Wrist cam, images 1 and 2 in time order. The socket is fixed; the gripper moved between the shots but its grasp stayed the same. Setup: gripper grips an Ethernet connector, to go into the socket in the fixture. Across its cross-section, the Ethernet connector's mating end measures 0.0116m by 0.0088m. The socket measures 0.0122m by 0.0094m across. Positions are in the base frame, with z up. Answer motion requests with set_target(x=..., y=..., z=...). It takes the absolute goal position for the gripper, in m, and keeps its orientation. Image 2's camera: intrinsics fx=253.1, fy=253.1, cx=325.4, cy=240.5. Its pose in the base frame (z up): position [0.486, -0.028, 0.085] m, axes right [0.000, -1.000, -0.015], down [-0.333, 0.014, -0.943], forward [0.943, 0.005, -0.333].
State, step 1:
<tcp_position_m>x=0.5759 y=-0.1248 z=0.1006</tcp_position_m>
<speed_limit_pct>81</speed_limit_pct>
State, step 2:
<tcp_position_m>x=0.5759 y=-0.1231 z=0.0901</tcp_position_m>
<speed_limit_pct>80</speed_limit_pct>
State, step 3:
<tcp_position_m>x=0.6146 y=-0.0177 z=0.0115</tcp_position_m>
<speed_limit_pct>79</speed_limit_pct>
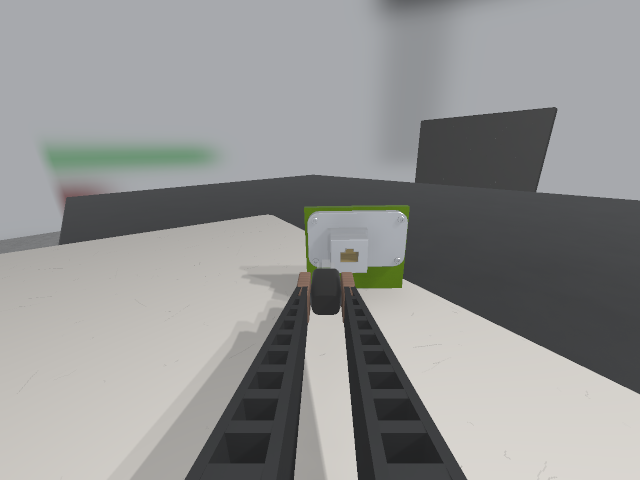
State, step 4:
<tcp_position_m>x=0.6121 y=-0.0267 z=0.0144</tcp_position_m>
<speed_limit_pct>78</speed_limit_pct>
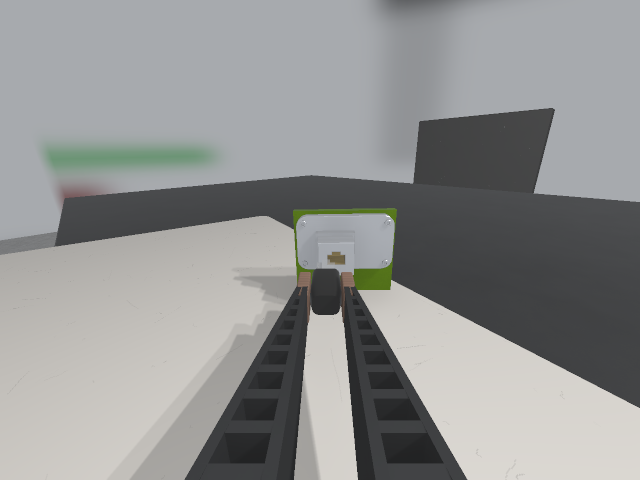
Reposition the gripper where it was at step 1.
set_target(x=0.5759, y=-0.1248, z=0.1006)

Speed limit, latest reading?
78%

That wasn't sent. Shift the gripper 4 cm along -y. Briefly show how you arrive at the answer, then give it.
Now at x=0.6121 y=-0.0267 z=0.0144
Move by x=0.0000 y=-0.0400 z=0.0000
x: 0.6121 + 0.0000 = 0.6121
y: -0.0267 - 0.0400 = -0.0667
z: 0.0144 + 0.0000 = 0.0144
Answer: set_target(x=0.6121, y=-0.0667, z=0.0144)
